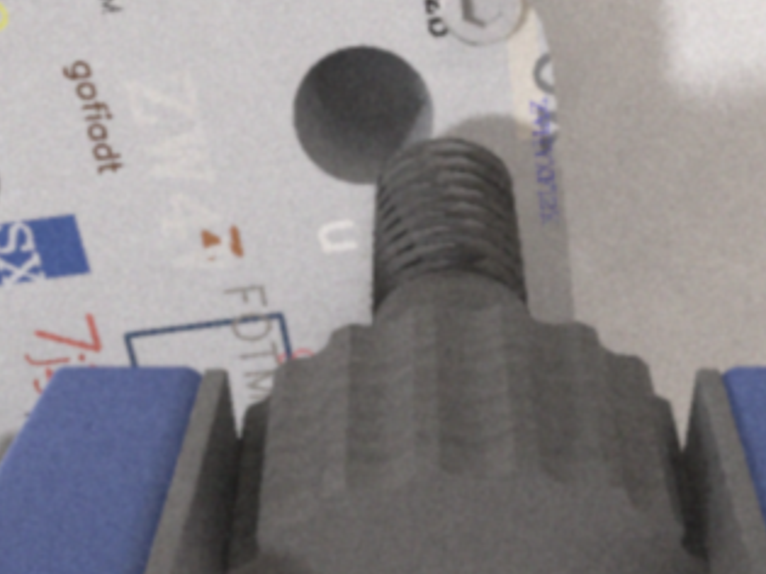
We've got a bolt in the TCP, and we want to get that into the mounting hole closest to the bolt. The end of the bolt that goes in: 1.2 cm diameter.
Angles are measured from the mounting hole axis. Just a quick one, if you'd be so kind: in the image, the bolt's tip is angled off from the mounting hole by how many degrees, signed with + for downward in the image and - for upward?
-21.6°
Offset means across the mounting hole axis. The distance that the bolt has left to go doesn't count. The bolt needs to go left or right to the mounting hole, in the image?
Left
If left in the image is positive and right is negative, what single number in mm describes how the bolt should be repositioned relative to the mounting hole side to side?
+7 mm
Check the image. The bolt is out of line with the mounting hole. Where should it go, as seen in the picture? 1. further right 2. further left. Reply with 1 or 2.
2
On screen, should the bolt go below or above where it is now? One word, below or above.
above
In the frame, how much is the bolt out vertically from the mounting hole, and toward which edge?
5 mm, toward the bottom edge
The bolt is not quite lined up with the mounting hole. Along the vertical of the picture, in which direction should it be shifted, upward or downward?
Upward
